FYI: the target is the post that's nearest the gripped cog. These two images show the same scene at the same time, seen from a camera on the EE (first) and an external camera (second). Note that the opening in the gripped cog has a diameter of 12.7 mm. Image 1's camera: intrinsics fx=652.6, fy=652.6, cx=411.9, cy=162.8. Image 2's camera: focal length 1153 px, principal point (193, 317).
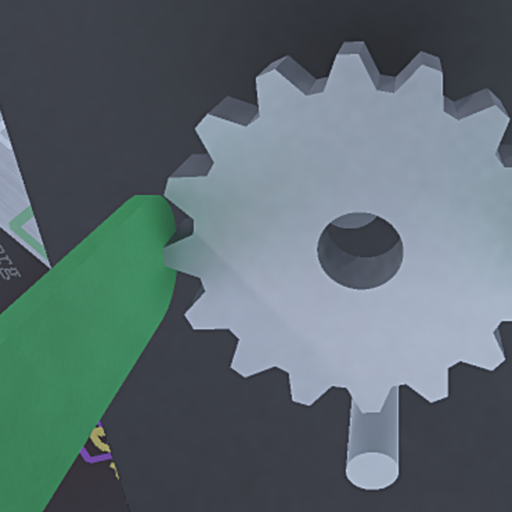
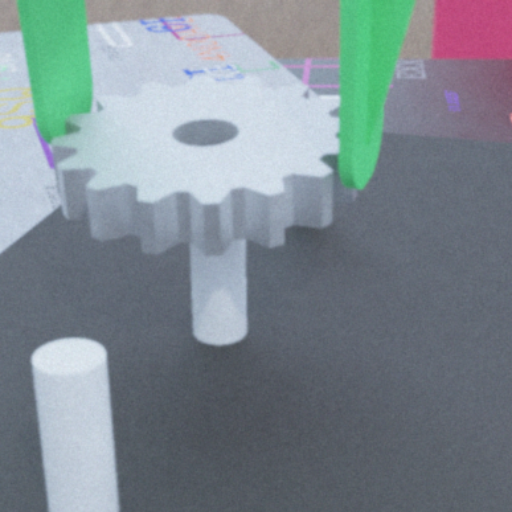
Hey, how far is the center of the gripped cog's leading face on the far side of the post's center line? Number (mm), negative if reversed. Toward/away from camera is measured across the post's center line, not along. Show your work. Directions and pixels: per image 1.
Image 1: leading end at (365, 222), post at (349, 200)
Image 2: leading end at (208, 181), post at (216, 201)
Let g be the gap along the axis, d the offset away from image 1's camera, and s the offset to the right in image 1
s ≈ 3.0 mm
In image 1 it looks 3.2 mm out along the axis: 0.48 g + 0.88 d - 0.03 s = 3.2
In image 2 it looks 4.0 mm out along the axis: 0.93 g + 0.32 d + 0.19 s = 4.0
Solving: g = 3.0 mm, d = 2.1 mm
=> 2.1
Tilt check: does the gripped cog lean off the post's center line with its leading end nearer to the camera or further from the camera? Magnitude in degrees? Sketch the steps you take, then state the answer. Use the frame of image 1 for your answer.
Leading end at (365, 222)
10 mm back along its center line: (360, 251)
If it were straight, that would be at (362, 256)
The difference has a component of 5.2 px nearer to the camera
At about 5.74 px/mm, that's 5.2 / 5.74 = 0.9 mm
Its rear end leans asin(0.9 / 10) = 5° that way, so its leading end points further from the camera
=> further, 5 deg
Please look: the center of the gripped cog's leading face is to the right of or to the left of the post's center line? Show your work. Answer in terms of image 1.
Leading end at (365, 222), post at (349, 200)
Gap along the axis ≈ 2.9 mm
Pushed straight on, it lands at (365, 213)
Its miss has a component of 18.0 px to the right
Scale that way ≈ 6.08 px/mm
Offset = 18.0 / 6.08 = 3.0 mm
=> right
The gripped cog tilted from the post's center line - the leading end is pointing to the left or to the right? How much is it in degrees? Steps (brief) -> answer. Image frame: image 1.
Leading end at (365, 222)
10 mm back along its center line: (360, 251)
If it were straight, that would be at (362, 256)
The difference has a component of 2.2 px to the left
At about 6.79 px/mm, that's 2.2 / 6.79 = 0.3 mm
Its rear end leans asin(0.3 / 10) = 2° that way, so its leading end points to the right
=> right, 2 deg
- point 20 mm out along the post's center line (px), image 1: (339, 270)
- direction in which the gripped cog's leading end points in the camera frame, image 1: [0.00, -0.34, 0.94]
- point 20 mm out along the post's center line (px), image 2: (213, 100)
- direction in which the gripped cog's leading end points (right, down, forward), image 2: [0.05, 0.84, 0.54]
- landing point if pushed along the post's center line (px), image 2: (208, 195)
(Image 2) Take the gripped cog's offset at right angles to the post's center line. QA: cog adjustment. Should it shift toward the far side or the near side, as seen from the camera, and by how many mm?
Near side, 3.4 mm
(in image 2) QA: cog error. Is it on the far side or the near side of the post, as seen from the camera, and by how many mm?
Far side, 3.4 mm
